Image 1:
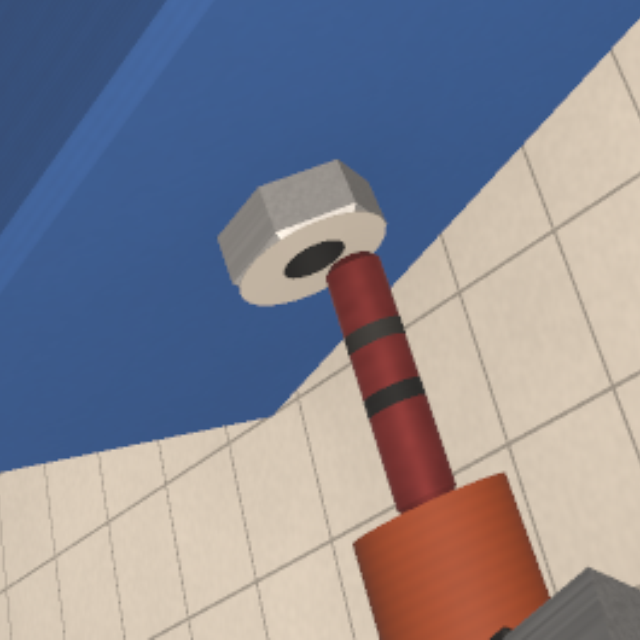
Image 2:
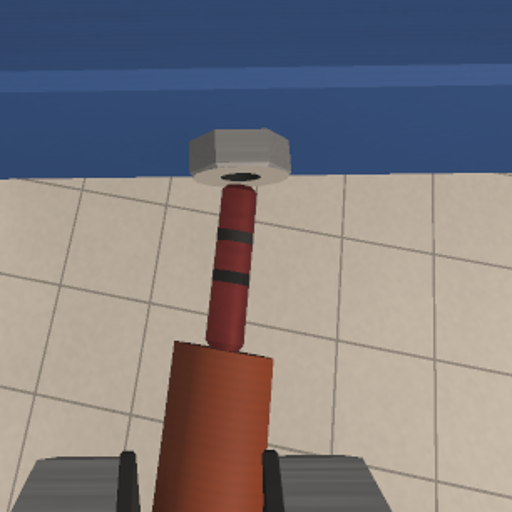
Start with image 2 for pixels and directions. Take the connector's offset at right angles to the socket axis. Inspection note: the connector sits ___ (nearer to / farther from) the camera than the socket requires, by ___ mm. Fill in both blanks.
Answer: Farther from, 2.6 mm
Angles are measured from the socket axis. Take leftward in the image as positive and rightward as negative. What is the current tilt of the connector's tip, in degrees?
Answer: -9°
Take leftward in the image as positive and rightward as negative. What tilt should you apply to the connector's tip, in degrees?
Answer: 9°
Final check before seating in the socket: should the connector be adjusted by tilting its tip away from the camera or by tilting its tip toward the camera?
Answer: It should be adjusted by tilting its tip 2° away from the camera.
